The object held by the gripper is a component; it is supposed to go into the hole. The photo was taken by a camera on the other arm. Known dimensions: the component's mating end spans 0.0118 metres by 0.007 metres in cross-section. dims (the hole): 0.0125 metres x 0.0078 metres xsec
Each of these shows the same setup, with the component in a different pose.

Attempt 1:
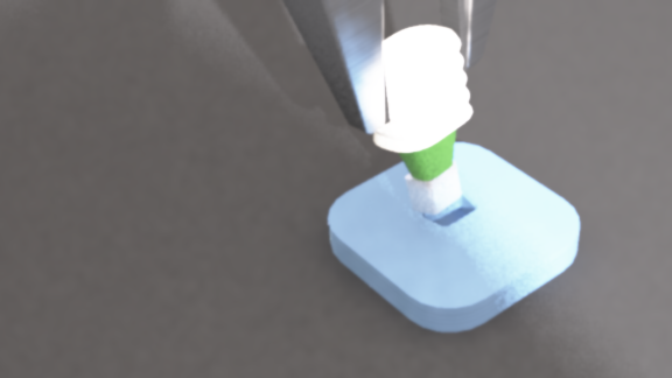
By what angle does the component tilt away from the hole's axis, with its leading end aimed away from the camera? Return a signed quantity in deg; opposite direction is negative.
-7
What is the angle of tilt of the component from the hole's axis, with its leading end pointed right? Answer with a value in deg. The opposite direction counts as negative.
9
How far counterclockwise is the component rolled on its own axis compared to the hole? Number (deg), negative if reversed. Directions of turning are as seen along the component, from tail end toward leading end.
7
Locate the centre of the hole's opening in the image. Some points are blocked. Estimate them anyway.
[450, 209]
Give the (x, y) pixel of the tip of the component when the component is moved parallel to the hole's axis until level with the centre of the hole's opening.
[439, 221]

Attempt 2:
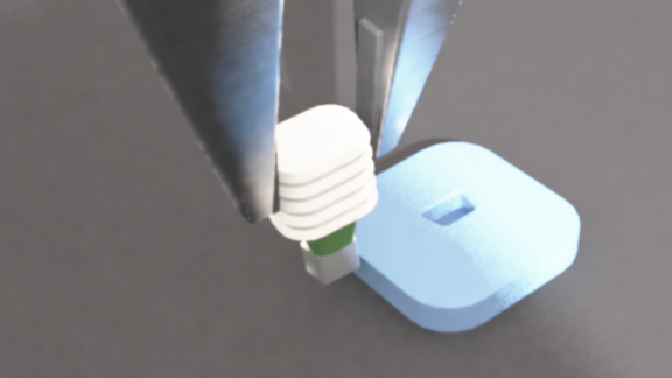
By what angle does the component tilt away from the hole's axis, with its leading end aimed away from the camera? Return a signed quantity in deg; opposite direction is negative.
5
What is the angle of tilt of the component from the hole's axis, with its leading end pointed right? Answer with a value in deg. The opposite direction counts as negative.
2
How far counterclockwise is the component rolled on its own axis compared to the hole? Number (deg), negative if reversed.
-7
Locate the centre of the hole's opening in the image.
[450, 209]
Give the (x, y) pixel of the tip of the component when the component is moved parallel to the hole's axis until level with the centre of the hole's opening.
[335, 269]

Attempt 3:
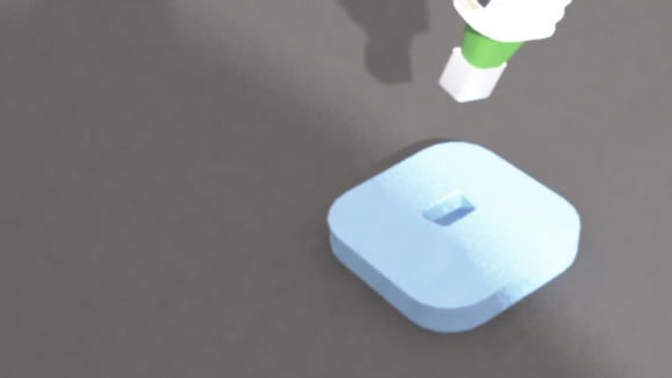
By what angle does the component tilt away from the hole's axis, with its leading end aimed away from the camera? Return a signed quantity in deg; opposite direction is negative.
2
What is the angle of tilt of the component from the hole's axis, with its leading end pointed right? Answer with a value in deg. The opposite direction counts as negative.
-23
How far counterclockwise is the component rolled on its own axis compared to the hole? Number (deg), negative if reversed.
-5
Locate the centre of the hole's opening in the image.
[450, 209]
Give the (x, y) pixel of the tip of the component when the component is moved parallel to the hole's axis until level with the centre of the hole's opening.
[464, 200]

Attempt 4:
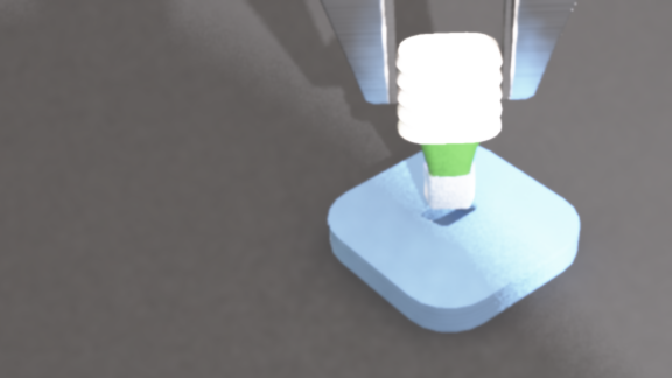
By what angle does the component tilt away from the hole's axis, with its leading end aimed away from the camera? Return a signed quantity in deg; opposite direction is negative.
-8
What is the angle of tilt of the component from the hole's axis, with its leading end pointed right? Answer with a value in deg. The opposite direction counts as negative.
0
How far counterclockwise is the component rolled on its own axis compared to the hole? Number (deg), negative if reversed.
-40
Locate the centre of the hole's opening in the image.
[450, 209]
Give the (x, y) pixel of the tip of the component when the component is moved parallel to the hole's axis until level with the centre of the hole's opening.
[449, 209]

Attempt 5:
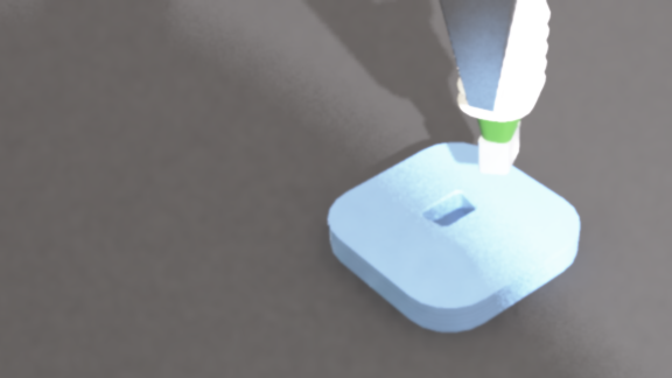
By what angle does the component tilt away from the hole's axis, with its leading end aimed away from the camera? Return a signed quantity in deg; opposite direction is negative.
2
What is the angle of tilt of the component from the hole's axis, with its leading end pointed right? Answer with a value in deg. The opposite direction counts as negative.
0
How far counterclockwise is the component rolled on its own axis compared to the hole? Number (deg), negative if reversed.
30
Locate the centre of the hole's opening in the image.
[450, 209]
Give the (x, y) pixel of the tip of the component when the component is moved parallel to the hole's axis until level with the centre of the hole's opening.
[497, 194]
